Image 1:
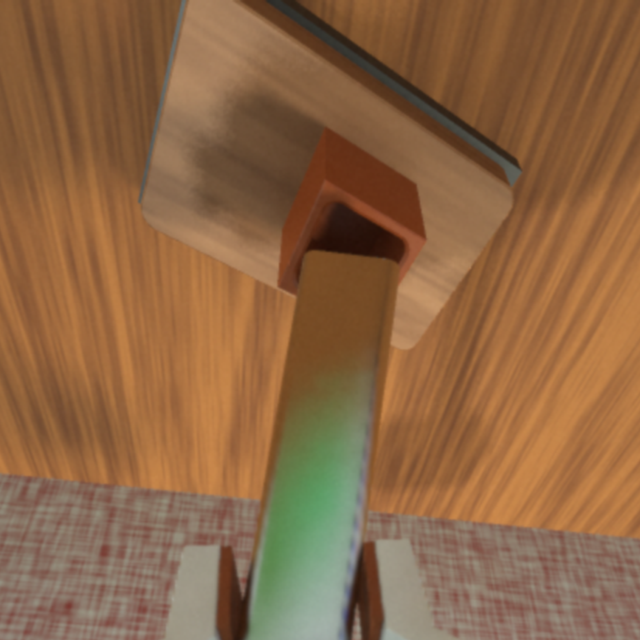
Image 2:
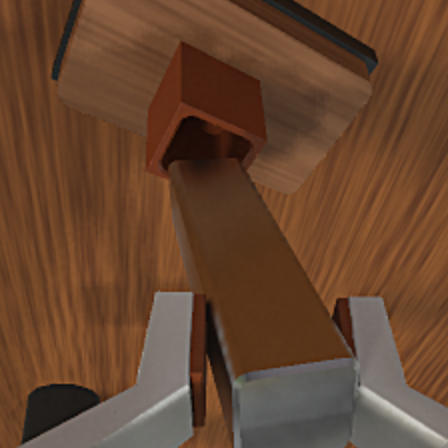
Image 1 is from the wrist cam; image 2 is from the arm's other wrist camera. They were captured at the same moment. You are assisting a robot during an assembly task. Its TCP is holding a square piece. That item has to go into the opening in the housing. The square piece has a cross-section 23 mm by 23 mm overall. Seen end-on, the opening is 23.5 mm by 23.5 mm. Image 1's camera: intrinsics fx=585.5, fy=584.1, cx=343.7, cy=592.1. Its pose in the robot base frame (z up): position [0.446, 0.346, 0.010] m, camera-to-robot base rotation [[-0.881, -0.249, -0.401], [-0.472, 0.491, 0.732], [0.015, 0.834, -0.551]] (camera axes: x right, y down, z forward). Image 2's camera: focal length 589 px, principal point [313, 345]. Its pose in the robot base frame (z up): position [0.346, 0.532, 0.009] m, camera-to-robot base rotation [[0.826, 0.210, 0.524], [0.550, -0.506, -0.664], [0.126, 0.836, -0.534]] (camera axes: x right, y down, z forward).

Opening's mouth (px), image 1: [349, 265]
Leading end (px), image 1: [351, 287]
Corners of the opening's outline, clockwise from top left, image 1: [330, 199], [411, 245], [365, 320], [291, 283]
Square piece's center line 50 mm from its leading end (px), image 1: [323, 471]
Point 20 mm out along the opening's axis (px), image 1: [351, 307]
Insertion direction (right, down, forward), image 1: [-0.01, -0.83, 0.55]
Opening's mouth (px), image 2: [205, 157]
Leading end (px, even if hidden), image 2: [207, 194]
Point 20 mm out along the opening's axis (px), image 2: [207, 200]
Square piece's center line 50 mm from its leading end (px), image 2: [238, 270]
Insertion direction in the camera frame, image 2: [-0.13, -0.84, 0.53]
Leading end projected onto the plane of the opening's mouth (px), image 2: [205, 162]
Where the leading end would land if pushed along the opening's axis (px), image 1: [350, 256]
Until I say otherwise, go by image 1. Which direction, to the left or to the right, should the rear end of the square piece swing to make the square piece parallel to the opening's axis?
Right
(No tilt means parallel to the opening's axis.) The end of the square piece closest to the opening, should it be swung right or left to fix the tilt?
It should be swung left.
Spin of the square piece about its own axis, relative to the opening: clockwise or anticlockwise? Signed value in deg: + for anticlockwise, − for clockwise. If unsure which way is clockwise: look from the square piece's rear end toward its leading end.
26
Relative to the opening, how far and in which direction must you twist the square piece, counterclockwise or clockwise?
Twist it 26° clockwise.
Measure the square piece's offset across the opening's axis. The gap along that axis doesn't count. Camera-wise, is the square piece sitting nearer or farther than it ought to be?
nearer
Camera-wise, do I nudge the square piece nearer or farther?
farther
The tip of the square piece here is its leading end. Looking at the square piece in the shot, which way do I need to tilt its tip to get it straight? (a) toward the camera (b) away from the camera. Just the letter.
b
